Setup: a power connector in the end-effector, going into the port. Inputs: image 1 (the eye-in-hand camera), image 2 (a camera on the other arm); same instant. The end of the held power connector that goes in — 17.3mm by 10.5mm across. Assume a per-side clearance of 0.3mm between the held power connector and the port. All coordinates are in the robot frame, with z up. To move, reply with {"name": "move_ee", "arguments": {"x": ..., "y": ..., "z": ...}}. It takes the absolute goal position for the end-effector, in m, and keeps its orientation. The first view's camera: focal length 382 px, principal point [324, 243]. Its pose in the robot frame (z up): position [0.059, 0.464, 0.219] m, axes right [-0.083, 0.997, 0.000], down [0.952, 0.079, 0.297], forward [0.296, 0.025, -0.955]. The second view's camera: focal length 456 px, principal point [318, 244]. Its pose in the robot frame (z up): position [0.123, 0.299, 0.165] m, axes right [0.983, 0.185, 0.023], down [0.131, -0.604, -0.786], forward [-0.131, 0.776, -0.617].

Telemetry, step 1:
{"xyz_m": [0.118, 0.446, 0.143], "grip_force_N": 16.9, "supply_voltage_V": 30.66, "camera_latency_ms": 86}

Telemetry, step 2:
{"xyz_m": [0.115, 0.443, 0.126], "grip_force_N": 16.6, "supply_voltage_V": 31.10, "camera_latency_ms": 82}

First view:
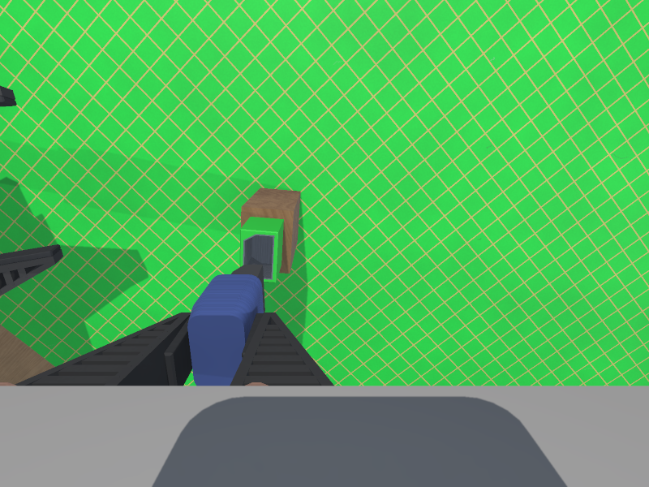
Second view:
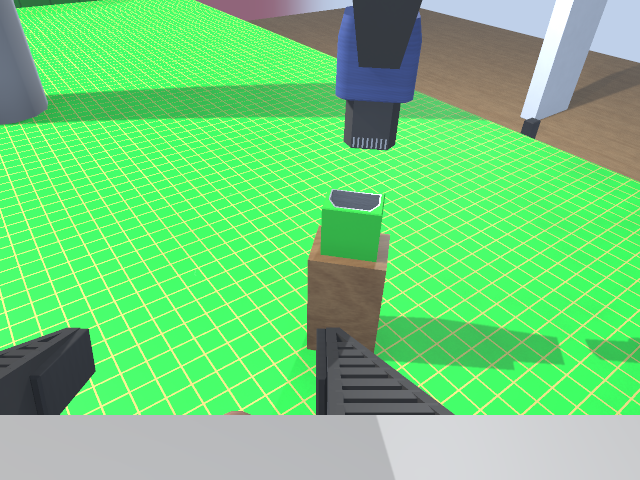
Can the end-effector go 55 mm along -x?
{"name": "move_ee", "arguments": {"x": 0.060, "y": 0.443, "z": 0.126}}

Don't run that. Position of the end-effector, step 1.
[0.118, 0.446, 0.143]
